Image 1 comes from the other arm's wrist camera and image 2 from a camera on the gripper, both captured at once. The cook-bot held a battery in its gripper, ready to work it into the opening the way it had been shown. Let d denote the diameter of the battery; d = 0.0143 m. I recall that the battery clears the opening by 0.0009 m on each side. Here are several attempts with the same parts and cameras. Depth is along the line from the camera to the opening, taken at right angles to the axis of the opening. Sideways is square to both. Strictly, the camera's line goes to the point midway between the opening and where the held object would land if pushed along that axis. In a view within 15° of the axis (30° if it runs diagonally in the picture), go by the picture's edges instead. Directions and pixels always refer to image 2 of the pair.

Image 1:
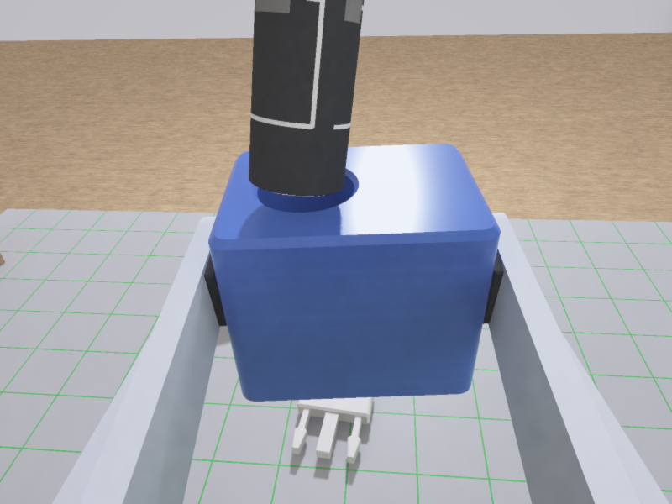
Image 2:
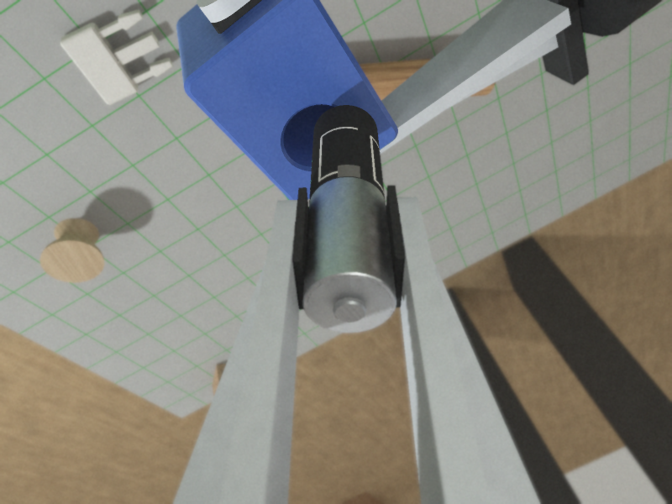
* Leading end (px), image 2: [345, 133]
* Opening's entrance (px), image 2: [318, 138]
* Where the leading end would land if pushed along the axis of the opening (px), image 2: [341, 126]
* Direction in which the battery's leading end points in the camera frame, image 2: [0.00, -0.70, 0.71]

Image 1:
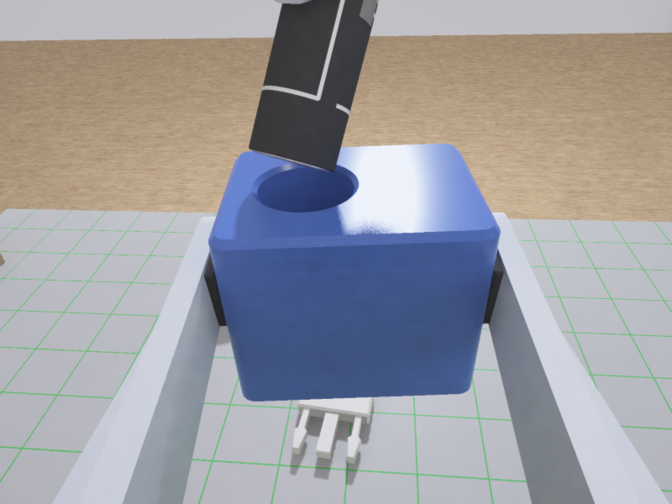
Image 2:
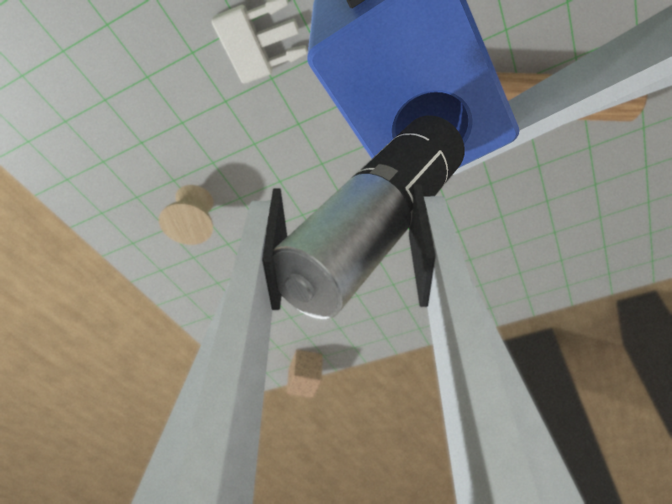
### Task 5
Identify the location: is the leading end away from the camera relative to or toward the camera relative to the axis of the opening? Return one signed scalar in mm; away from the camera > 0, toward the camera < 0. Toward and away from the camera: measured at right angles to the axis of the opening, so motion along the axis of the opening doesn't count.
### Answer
2.2
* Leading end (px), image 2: [433, 146]
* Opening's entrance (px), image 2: [431, 128]
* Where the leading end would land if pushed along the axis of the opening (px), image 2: [431, 137]
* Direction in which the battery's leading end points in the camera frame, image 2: [0.53, -0.57, 0.62]

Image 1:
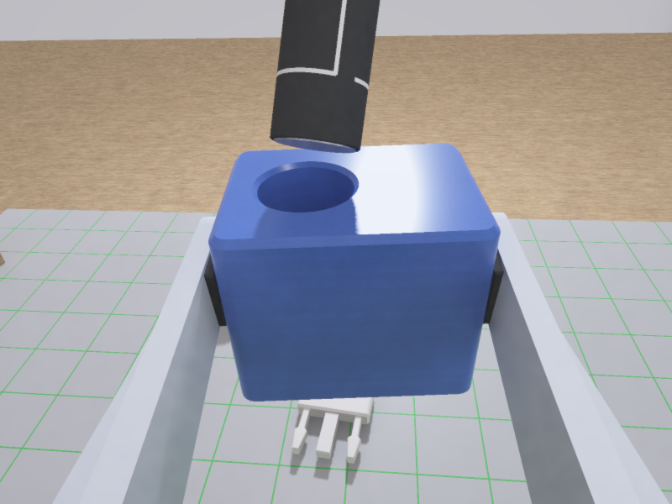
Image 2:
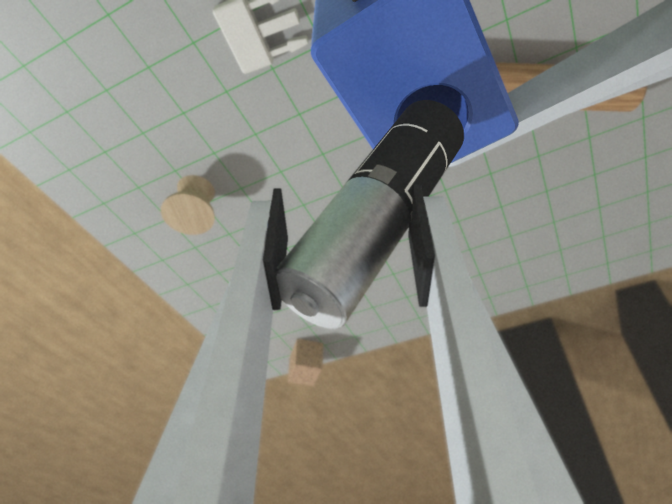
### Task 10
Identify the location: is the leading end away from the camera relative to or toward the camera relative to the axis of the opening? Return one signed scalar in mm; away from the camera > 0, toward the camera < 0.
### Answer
-1.9
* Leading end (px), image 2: [432, 129]
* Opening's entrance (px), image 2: [432, 120]
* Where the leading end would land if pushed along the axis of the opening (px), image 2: [428, 114]
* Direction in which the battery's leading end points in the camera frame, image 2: [0.50, -0.69, 0.52]

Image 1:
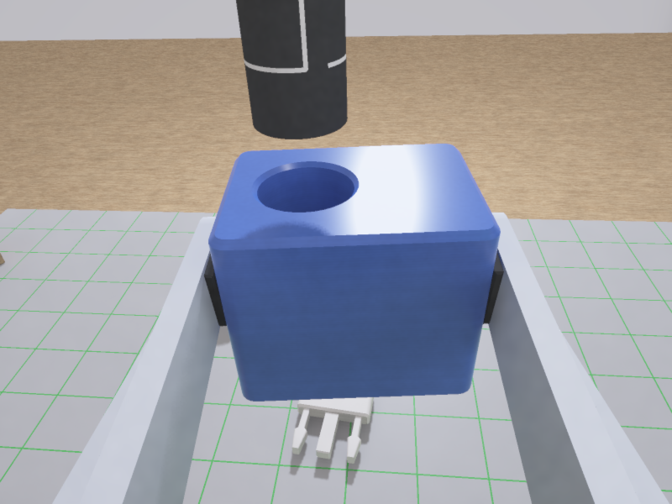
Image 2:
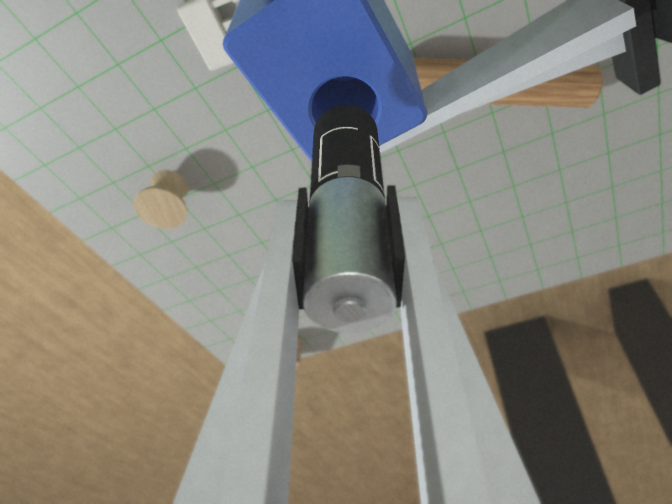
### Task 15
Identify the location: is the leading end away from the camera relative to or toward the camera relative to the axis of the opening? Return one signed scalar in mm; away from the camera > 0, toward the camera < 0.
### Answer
0.0
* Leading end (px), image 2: [345, 133]
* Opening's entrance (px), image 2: [345, 110]
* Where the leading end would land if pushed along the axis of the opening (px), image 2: [345, 110]
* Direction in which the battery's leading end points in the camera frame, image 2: [0.00, -0.70, 0.71]

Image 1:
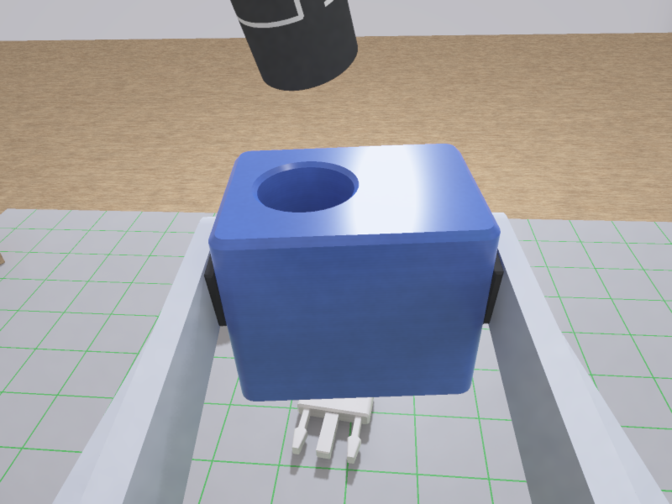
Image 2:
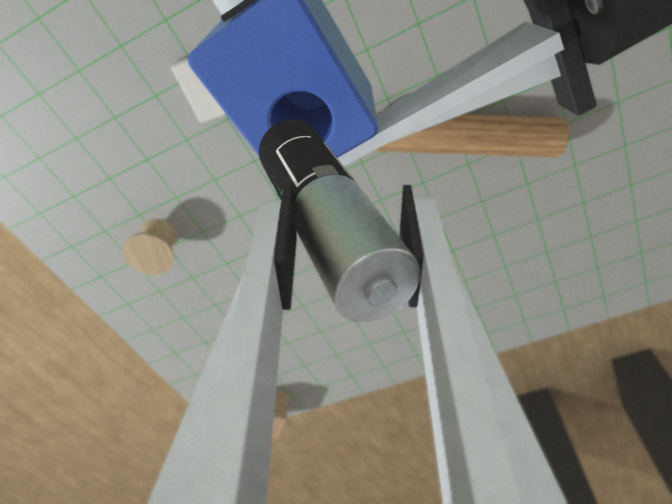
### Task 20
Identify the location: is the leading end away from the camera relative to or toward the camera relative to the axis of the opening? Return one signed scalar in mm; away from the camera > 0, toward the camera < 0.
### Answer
-1.1
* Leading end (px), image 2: [289, 149]
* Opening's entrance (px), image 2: [301, 123]
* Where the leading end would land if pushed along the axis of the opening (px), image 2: [295, 117]
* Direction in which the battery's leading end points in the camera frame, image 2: [-0.34, -0.58, 0.74]

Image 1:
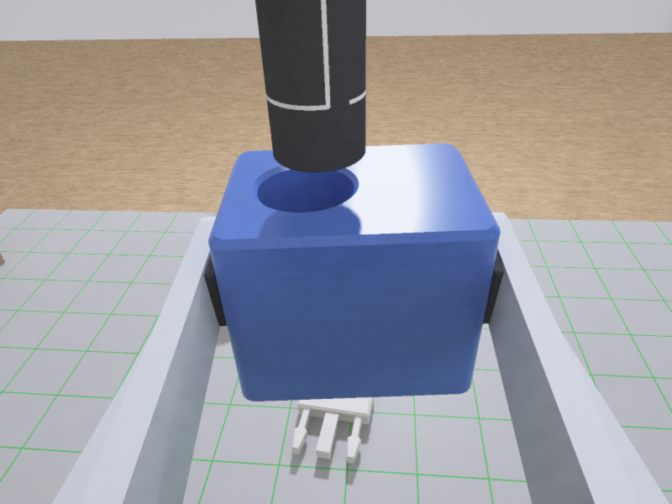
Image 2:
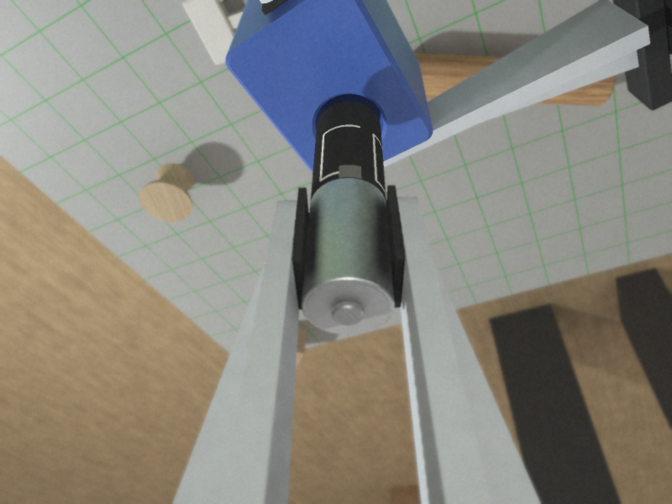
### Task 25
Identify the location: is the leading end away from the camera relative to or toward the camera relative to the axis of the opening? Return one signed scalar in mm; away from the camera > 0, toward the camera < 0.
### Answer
-3.0
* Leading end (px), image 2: [348, 130]
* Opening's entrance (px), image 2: [349, 127]
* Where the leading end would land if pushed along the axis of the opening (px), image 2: [348, 115]
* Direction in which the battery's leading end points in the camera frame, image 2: [0.02, -0.73, 0.69]
